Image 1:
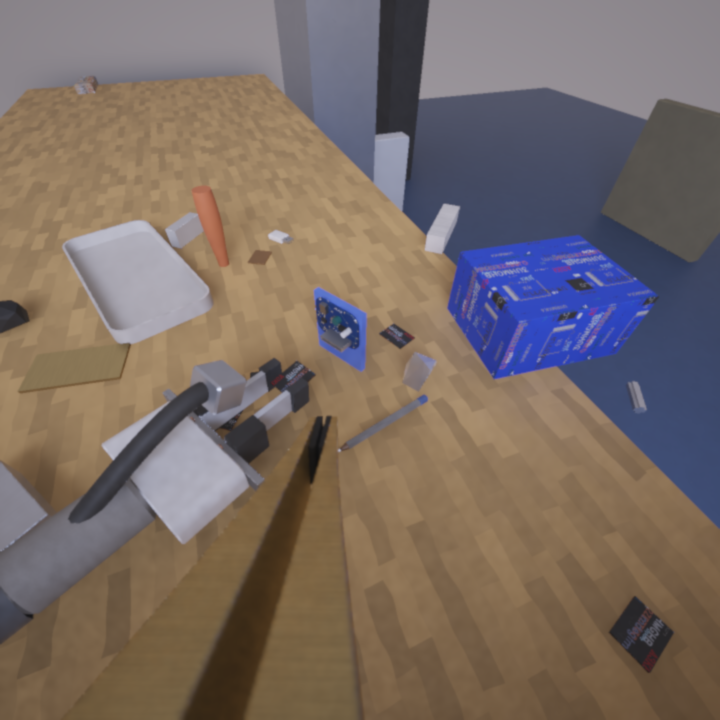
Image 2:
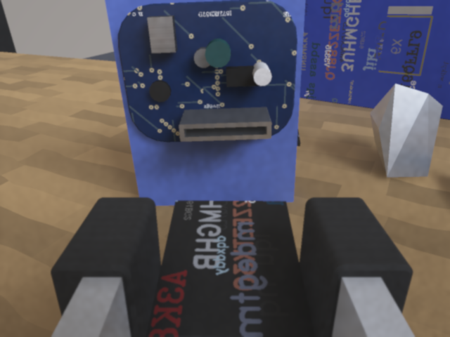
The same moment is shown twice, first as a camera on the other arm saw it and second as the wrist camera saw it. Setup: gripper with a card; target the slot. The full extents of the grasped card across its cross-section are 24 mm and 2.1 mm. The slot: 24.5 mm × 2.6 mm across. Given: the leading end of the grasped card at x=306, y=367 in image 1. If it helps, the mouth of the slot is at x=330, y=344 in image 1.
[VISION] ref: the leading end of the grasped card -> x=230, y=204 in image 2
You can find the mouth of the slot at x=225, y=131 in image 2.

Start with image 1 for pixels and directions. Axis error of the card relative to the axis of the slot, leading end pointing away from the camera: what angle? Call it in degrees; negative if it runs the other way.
-4

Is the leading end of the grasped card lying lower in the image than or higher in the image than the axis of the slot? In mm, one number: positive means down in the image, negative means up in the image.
3.2

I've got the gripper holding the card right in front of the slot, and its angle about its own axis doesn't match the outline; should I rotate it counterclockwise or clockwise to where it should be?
Rotate it 2° counterclockwise.

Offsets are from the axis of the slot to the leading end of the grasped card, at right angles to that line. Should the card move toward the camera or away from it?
toward

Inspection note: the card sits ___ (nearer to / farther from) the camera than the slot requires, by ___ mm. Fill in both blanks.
Farther from, 2.2 mm

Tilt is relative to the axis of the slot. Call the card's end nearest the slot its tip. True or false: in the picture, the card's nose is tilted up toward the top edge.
True

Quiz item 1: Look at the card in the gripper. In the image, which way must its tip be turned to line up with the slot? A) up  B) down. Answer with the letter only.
B
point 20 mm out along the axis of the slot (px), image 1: x=315, y=355
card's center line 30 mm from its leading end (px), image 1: x=281, y=389
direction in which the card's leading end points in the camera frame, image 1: [0.65, -0.61, 0.45]
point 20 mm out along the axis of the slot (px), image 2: x=224, y=161
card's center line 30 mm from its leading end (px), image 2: x=230, y=328
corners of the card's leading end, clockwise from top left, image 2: x=175, y=199, x=286, y=200, x=285, y=208, x=176, y=207
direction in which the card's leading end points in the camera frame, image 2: [0.01, -0.53, 0.85]
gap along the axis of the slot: 33.7 mm
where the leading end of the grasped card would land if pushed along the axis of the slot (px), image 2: x=230, y=142
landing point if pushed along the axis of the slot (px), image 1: x=331, y=347
